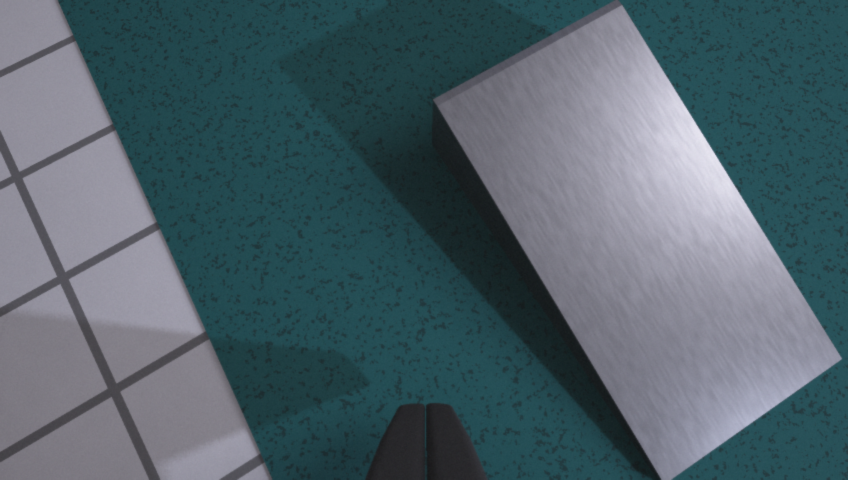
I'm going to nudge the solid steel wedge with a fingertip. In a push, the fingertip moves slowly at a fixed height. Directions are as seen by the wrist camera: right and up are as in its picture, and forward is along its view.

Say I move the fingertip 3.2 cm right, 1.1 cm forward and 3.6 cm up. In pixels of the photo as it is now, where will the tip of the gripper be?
[559, 245]

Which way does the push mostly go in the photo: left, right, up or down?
up

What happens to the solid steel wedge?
It slides along with almost no turn.

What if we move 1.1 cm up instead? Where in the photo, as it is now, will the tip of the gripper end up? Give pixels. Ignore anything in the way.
[425, 359]

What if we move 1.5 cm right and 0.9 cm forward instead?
[488, 400]
